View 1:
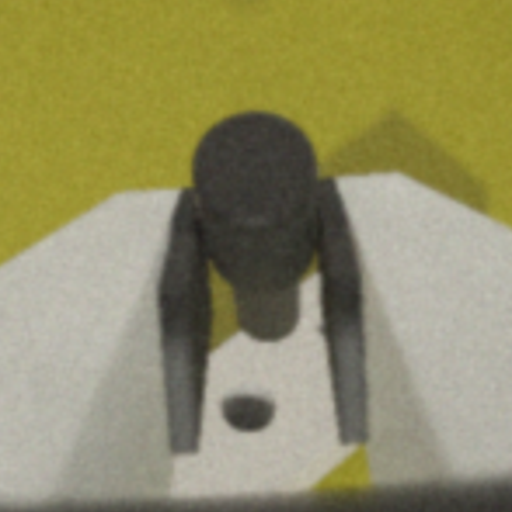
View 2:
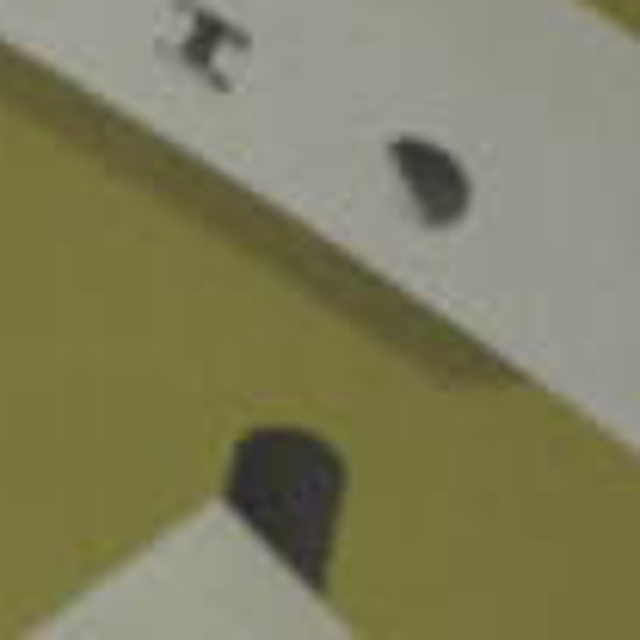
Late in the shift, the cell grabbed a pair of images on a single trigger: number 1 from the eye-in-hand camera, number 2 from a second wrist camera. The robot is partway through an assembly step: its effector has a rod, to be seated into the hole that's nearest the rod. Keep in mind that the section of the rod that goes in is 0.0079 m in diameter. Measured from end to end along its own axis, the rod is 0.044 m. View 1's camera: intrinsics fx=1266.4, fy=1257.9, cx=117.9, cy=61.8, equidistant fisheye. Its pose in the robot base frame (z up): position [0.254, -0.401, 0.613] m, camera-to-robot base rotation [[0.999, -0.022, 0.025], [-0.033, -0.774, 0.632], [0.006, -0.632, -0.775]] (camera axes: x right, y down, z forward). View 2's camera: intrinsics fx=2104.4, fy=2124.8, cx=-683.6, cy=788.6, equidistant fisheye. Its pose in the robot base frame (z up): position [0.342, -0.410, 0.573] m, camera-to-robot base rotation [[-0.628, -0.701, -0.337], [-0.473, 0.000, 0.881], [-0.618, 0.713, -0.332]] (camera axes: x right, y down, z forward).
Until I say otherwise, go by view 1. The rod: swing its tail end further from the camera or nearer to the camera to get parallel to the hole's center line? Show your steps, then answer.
Tip at [268, 314]
30 mm back along its center line: [259, 223]
If it were straight, that would be at [299, 177]
The difference has a component of 49.5 px nearer to the camera
At about 8.2 px/mm, that's 49.5 / 8.2 = 6.0 mm
Its tail end leans asin(6.0 / 30) = 12° that way, so its tip points further from the camera
Answer: further
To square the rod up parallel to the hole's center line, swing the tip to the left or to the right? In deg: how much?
left, 5°
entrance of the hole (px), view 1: [248, 407]
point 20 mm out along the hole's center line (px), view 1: [262, 347]
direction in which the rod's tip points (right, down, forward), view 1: [0.14, 0.49, 0.86]
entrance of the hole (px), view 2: [421, 183]
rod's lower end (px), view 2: [291, 461]
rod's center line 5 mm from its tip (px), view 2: [278, 517]
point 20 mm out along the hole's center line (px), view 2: [332, 343]
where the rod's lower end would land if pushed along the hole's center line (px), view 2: [440, 187]
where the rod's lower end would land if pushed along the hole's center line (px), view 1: [244, 416]
